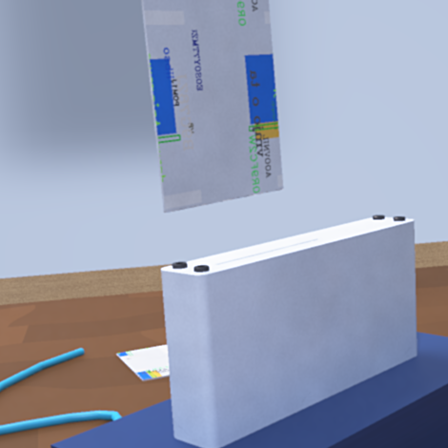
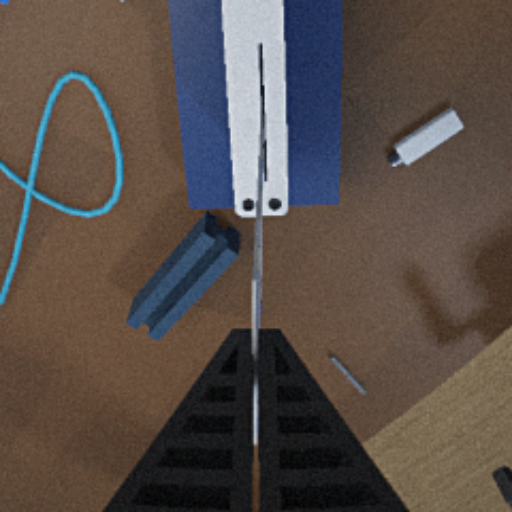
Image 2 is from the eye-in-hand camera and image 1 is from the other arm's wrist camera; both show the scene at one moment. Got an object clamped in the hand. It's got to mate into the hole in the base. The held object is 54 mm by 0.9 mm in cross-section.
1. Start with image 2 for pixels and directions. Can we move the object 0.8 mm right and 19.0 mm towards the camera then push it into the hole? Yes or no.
No. Turn the object 2 degrees counterclockwise, as seen from its rear end. Then make that move, and push it straight in.
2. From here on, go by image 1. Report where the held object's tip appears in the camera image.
(227, 200)
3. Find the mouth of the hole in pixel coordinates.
(271, 250)
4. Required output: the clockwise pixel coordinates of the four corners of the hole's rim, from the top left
(217, 263), (316, 239), (319, 239), (220, 264)
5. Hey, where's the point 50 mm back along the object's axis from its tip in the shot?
(213, 48)
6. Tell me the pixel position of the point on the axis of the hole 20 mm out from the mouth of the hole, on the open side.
(268, 195)
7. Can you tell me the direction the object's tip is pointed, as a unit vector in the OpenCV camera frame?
[0.08, 0.98, 0.19]
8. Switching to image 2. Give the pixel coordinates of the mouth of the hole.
(263, 115)
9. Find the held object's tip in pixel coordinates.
(261, 187)
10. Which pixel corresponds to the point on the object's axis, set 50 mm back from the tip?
(258, 275)
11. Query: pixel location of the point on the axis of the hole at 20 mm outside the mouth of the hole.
(263, 135)
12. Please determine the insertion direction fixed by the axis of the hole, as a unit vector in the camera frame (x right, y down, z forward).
[0.01, -0.50, 0.87]
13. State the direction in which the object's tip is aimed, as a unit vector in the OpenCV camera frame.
[0.02, -0.52, 0.85]
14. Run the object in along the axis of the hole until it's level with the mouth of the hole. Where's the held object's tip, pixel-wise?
(261, 162)
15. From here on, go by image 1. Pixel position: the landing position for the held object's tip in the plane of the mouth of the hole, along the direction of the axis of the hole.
(231, 259)
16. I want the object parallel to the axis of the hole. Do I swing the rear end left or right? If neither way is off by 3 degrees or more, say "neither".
neither
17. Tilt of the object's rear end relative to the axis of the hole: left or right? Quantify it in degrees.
left, 2 degrees
